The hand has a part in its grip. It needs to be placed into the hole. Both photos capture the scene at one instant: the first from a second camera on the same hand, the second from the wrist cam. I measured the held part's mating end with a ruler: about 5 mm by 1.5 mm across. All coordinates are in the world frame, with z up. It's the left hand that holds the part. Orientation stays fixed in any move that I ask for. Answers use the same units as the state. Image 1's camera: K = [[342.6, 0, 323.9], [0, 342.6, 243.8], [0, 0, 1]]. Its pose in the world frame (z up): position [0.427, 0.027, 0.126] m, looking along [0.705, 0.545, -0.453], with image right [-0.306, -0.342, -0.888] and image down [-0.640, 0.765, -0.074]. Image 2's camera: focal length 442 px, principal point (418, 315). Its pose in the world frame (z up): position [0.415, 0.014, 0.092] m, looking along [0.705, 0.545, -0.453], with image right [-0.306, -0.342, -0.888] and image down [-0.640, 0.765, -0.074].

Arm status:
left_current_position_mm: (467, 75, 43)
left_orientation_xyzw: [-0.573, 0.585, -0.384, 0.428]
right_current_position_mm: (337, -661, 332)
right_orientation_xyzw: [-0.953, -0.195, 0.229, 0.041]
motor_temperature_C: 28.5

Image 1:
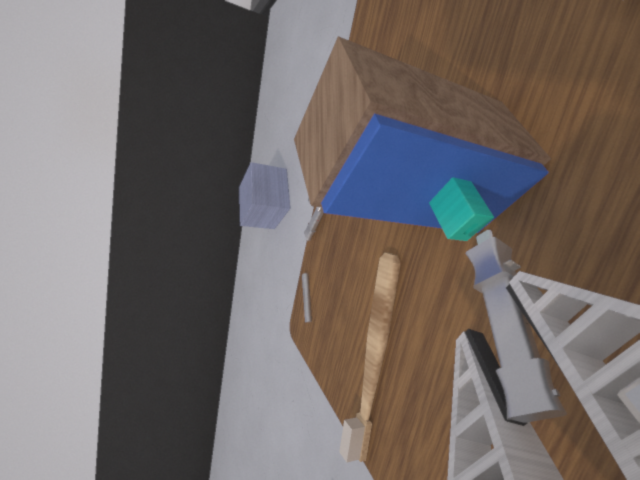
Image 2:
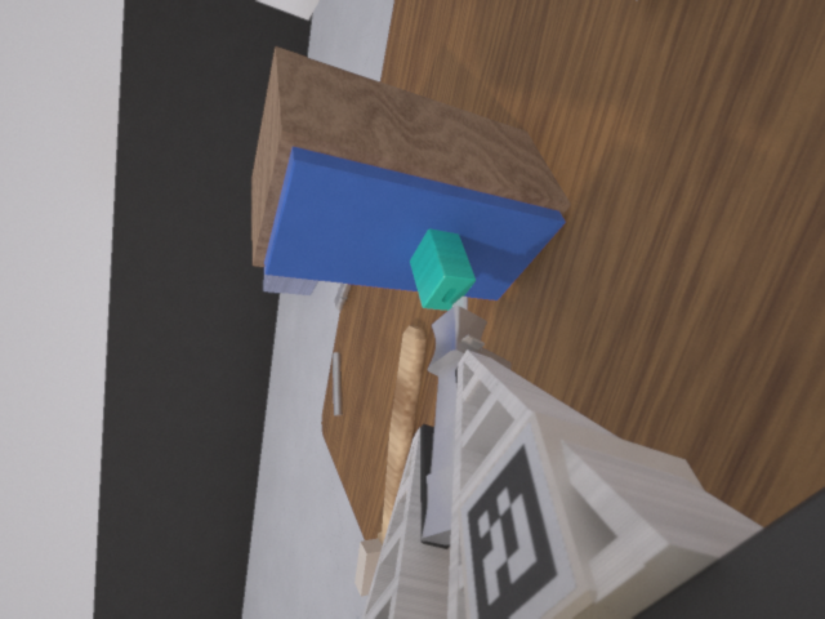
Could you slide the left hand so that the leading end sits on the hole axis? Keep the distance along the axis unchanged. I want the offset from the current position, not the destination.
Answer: (1, 2, 1)
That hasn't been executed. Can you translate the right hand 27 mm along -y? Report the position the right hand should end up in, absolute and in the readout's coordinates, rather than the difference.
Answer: (337, -688, 332)
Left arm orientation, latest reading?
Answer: [-0.573, 0.585, -0.384, 0.428]
